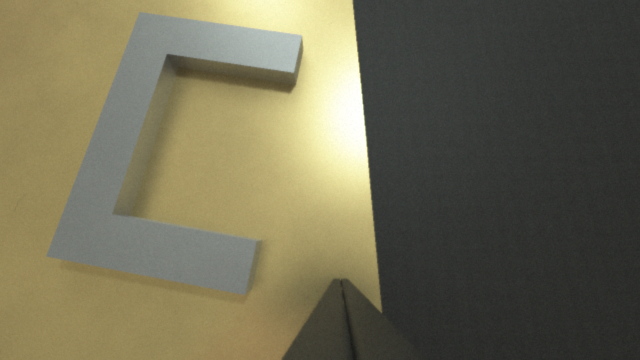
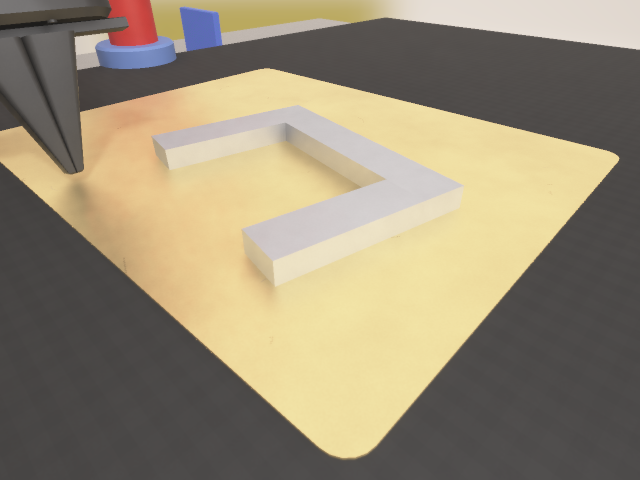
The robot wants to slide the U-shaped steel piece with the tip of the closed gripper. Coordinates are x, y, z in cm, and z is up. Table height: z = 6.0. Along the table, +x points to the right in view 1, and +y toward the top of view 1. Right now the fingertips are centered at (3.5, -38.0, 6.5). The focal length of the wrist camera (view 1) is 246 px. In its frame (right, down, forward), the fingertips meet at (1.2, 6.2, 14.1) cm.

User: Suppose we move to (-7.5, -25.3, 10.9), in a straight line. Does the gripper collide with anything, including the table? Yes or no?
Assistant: No

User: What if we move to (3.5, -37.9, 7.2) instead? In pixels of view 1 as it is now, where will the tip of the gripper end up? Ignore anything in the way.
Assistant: (341, 290)

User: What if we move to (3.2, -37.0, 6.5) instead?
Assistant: (334, 271)
